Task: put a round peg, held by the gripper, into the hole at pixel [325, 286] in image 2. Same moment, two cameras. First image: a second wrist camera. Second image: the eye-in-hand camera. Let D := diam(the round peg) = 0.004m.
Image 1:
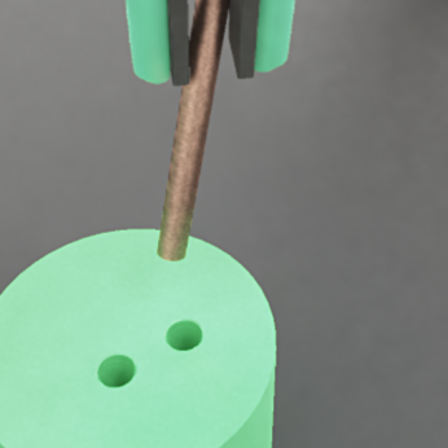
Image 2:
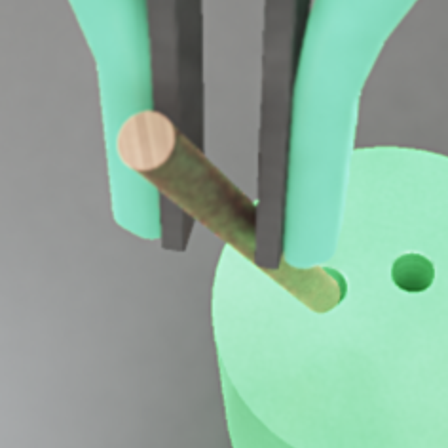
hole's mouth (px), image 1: (184, 334)
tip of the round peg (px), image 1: (171, 253)
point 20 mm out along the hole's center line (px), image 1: (175, 238)
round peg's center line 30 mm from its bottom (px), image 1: (205, 43)
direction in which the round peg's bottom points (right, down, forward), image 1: [-0.19, 0.89, 0.42]
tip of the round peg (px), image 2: (321, 294)
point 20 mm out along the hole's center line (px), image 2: (331, 201)
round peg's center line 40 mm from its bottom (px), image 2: (188, 177)
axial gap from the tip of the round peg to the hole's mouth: 11 mm
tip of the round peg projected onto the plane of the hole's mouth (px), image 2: (319, 333)
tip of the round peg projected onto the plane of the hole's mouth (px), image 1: (175, 301)
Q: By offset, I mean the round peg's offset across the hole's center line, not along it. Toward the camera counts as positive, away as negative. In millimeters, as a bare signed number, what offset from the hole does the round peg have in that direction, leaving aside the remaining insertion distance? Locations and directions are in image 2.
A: 6
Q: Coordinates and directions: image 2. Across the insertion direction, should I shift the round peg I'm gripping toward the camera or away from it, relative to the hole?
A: I should shift it away from the camera.
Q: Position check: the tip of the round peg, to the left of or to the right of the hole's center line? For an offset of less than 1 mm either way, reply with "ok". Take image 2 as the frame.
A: ok
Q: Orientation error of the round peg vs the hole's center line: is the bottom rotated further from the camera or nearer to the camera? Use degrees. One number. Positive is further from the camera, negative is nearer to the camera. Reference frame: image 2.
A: 12.9
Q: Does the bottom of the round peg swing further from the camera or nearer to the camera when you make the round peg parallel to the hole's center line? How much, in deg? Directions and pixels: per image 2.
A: nearer, 12.9°
